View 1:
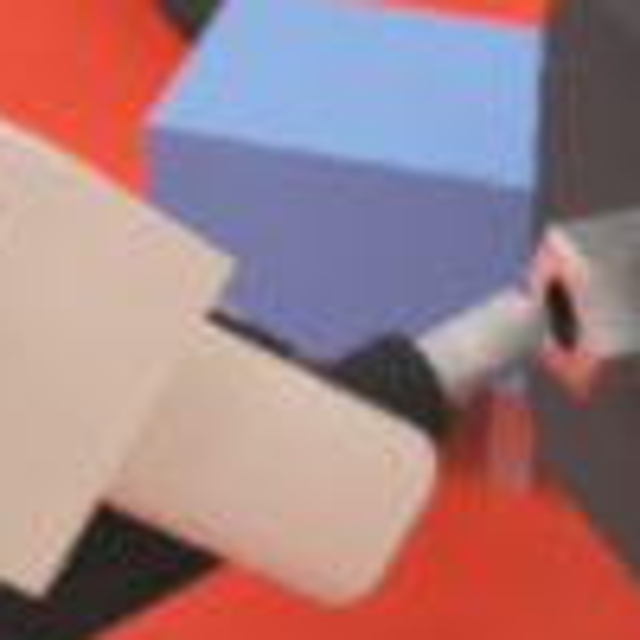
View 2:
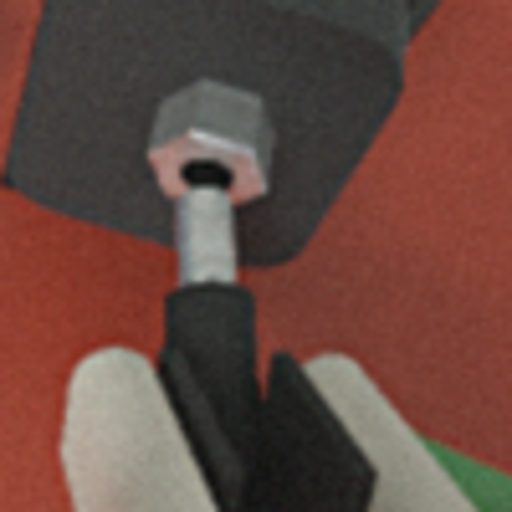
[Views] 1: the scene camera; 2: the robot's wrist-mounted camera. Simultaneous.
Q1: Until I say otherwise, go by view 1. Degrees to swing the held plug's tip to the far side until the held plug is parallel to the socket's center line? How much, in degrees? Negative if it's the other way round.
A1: -8
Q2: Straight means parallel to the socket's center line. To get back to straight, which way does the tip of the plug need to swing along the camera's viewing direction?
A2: Toward the camera
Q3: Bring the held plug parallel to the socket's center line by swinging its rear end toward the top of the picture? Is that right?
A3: yes
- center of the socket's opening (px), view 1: [561, 314]
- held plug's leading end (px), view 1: [530, 320]
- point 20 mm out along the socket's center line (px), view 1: [306, 368]
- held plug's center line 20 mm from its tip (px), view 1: [314, 443]
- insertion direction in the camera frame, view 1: [0.93, -0.23, 0.28]
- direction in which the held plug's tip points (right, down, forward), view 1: [0.80, -0.48, 0.37]
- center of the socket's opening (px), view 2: [206, 175]
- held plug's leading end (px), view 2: [202, 194]
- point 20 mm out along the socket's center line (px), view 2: [170, 346]
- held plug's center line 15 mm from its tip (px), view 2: [210, 338]
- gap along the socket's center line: 2.4 mm
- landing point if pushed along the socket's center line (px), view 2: [206, 175]
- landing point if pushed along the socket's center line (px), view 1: [561, 313]
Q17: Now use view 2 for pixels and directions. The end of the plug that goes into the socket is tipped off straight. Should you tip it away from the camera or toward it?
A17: away
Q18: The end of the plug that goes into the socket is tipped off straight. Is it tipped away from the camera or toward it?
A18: toward
